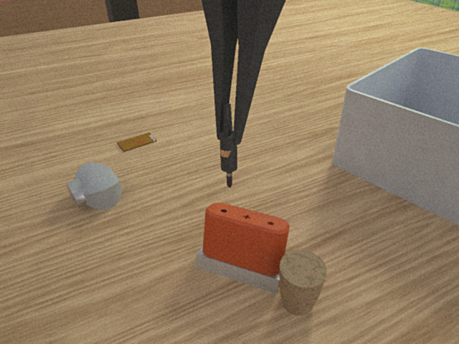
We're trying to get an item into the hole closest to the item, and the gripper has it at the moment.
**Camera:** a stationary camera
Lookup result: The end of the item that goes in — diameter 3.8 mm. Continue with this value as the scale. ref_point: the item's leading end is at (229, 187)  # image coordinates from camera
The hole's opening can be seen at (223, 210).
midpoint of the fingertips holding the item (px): (228, 141)
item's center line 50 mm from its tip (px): (227, 114)
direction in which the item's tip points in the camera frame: [0.02, 0.87, 0.50]
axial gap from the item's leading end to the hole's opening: 15.5 mm
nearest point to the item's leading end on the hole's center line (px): (225, 189)
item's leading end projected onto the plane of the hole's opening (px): (227, 208)

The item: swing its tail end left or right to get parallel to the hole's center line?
right

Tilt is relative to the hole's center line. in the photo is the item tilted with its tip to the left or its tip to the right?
right

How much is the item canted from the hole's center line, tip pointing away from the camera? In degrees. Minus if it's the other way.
+8

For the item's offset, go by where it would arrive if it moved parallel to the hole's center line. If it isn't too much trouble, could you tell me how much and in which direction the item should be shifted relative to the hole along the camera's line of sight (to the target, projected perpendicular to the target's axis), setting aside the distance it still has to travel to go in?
4.0 mm toward the camera
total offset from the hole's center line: 4.6 mm
